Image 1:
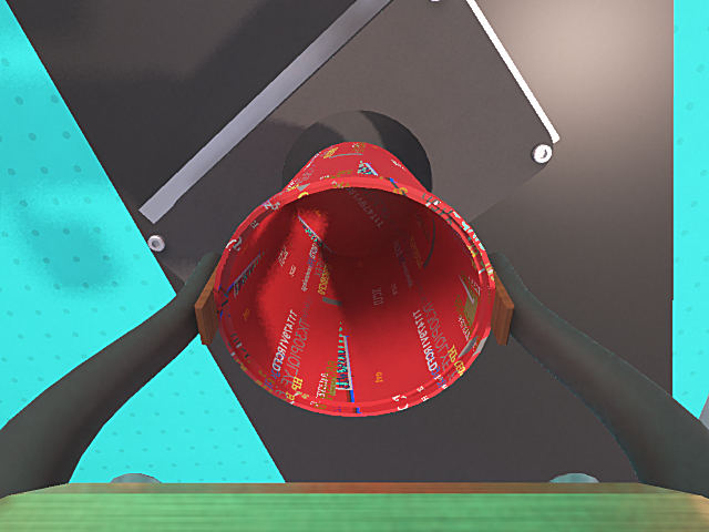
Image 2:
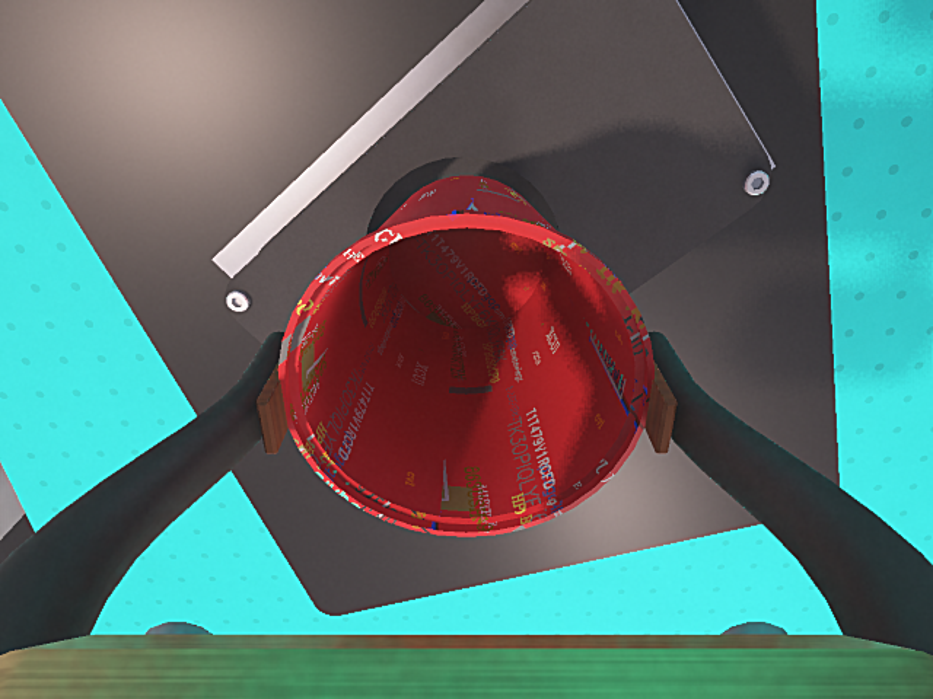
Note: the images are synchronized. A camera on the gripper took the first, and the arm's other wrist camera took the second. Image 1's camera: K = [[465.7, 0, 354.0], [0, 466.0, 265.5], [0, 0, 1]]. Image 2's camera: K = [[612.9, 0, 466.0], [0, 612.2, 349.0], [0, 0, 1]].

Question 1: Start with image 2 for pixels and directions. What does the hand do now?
It's lined up and straight, so slide it straight in.

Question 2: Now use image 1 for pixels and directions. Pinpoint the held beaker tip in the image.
(354, 203)

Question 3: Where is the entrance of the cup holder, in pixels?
(357, 188)

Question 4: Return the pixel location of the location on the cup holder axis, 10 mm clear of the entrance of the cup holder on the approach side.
(357, 198)

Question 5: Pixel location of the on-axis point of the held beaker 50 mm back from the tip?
(354, 274)

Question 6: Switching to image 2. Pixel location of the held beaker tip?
(466, 257)

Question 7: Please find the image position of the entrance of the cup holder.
(463, 258)

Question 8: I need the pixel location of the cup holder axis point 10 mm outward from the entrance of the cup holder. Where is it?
(462, 271)

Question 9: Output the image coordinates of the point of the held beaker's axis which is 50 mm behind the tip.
(466, 348)

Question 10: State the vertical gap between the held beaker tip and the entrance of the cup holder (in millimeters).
7 mm

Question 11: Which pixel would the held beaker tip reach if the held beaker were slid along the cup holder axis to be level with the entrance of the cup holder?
(466, 248)

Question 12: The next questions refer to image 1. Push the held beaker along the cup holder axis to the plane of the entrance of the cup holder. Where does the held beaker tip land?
(354, 196)
